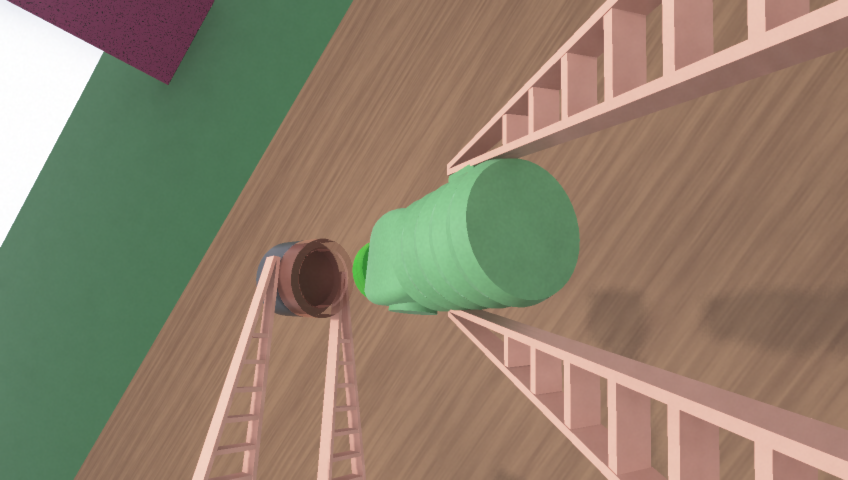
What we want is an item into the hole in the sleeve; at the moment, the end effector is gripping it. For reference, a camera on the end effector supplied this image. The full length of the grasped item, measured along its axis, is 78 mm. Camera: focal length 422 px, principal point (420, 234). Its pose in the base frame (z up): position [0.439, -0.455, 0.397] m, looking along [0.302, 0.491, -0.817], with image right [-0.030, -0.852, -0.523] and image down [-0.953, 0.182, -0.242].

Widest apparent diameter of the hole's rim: 59 px
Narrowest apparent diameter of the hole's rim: 47 px
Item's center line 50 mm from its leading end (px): (453, 249)

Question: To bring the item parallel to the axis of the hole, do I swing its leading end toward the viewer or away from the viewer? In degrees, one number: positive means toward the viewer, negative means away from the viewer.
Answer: 25

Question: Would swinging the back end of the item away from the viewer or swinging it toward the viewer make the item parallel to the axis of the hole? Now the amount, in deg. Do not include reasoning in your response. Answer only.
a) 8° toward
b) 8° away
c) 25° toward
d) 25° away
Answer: d
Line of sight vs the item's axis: 23°

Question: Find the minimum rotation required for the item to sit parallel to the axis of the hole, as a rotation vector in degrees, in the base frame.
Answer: [25, -4, -1]
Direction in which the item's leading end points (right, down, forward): [-0.45, 0.19, 0.87]

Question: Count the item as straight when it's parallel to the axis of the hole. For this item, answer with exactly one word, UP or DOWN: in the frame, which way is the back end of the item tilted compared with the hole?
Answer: UP

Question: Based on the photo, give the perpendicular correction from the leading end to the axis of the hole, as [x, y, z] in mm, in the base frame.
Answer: [-2.0, 0.3, -0.1]
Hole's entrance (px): (324, 277)
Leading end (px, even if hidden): (381, 271)
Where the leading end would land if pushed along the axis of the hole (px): (325, 273)

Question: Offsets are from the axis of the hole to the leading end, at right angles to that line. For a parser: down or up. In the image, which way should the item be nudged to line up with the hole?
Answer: down

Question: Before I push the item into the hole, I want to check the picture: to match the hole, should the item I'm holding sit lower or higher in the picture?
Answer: lower
